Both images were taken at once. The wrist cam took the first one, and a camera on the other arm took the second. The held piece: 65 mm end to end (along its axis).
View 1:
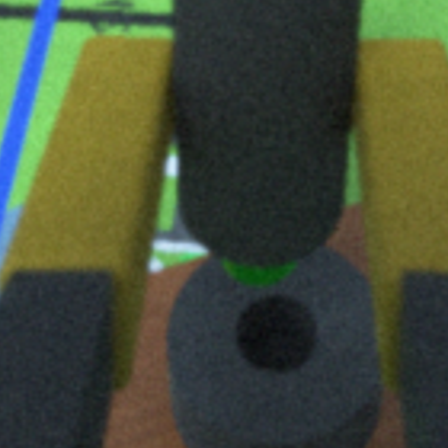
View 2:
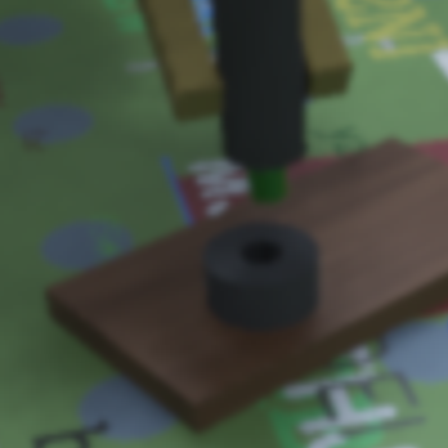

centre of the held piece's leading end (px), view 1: (259, 253)
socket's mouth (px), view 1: (277, 333)
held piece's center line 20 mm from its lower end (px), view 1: (263, 115)
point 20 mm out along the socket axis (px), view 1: (278, 213)
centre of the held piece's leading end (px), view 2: (268, 194)
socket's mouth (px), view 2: (261, 252)
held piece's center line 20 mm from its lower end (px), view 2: (261, 94)
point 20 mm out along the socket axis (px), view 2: (255, 157)
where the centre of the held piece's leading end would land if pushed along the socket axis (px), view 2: (271, 252)
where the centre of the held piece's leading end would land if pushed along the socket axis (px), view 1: (259, 326)
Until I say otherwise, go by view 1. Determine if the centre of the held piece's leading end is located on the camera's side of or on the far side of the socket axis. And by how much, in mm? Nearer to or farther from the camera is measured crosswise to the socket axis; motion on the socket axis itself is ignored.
1 mm to the far side
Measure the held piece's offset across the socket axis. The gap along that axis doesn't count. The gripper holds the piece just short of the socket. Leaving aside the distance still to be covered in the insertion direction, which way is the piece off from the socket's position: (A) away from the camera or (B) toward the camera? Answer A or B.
A
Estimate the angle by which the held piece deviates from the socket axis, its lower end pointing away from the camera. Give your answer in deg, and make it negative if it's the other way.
-1
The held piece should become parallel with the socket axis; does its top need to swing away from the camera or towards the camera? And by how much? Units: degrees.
1 degree towards
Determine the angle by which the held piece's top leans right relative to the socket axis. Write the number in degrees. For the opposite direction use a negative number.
+1
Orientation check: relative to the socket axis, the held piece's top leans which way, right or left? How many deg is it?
1 degree right
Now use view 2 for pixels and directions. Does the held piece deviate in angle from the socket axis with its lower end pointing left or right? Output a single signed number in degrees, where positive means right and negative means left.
+1
